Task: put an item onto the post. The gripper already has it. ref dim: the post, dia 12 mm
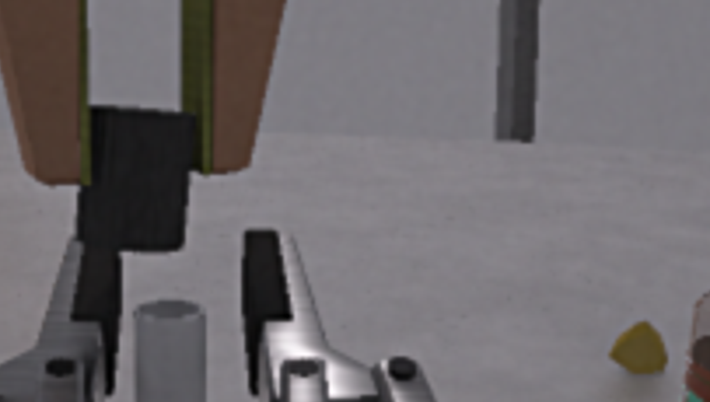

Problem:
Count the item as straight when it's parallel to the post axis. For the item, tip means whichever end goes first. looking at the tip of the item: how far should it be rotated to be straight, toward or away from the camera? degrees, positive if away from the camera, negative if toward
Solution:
+5°
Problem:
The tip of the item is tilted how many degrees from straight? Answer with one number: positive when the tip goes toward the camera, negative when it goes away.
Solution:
+5°
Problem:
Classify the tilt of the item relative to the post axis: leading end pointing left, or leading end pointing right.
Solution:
Left
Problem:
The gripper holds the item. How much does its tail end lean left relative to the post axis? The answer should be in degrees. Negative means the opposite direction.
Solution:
-6
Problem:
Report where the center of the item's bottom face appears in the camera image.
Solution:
[129, 242]
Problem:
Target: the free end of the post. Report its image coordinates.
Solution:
[170, 309]
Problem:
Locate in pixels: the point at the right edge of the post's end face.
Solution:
[206, 308]
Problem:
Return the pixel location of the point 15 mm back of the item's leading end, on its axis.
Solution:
[137, 151]
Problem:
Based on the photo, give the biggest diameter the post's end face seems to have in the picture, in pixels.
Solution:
73
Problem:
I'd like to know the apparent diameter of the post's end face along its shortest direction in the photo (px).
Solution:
22
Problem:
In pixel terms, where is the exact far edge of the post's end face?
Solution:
[169, 298]
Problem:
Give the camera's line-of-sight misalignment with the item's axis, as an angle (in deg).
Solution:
81
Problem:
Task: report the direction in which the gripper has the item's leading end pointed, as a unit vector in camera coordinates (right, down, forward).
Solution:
[-0.09, 0.98, 0.17]
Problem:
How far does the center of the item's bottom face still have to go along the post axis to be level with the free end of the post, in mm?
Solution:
11 mm
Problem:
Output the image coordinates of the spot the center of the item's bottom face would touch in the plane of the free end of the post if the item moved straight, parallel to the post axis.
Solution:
[130, 307]
